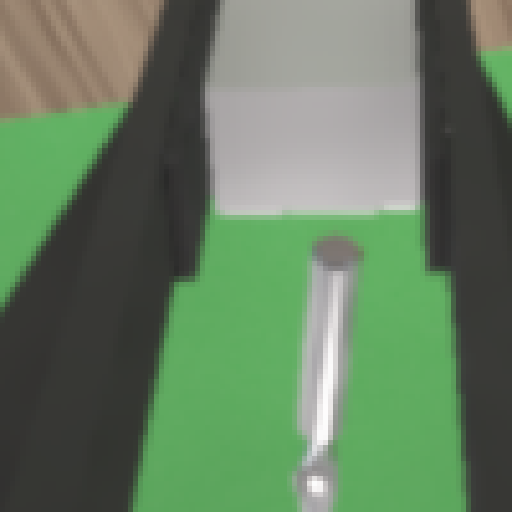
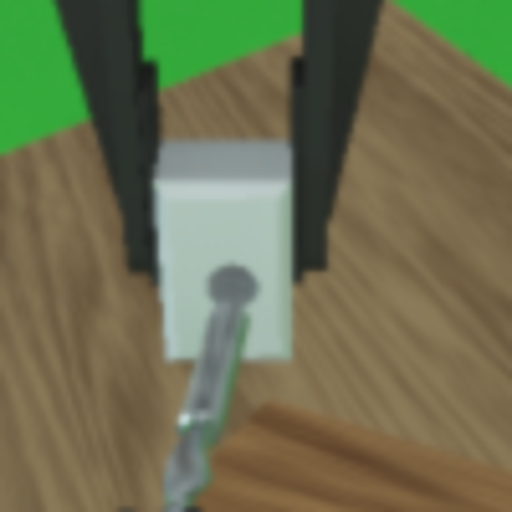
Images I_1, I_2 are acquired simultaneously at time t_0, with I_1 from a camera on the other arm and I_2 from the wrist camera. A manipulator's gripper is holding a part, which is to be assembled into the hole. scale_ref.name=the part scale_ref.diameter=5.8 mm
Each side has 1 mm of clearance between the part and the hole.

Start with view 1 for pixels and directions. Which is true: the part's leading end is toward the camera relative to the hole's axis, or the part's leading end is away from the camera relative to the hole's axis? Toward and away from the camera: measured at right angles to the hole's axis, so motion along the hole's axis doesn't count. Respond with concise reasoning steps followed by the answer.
View 1: leading end at (337, 248), hole at (332, 121)
View 2: leading end at (229, 317), hole at (232, 287)
Let g be the gap along the axis, d the offset away from view 1's camera, and s the offset to the right in view 1
s ≈ 0.0 mm
In view 1 it looks 13.9 mm out along the axis: 0.81 g - 0.59 d = 13.9
In view 2 it looks 4.2 mm out along the axis: 0.51 g + 0.86 d - 0.02 s = 4.2
Solving: g = 14.5 mm, d = -3.7 mm
Answer: toward
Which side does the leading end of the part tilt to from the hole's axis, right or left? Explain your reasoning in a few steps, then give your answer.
Leading end at (337, 248)
30 mm back along its center line: (318, 442)
If it were straight, that would be at (345, 442)
The difference has a component of 27.3 px left
At about 8.32 px/mm, that's 27.3 / 8.32 = 3.3 mm
Its rear end leans asin(3.3 / 30) = 6° that way, so its leading end points right
Answer: right
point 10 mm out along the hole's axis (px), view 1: (335, 194)
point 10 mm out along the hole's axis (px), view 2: (230, 322)
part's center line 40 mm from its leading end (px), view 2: (182, 501)
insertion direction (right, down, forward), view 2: [0.01, -0.56, 0.83]
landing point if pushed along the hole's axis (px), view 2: (232, 266)
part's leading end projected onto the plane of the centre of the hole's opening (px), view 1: (333, 142)
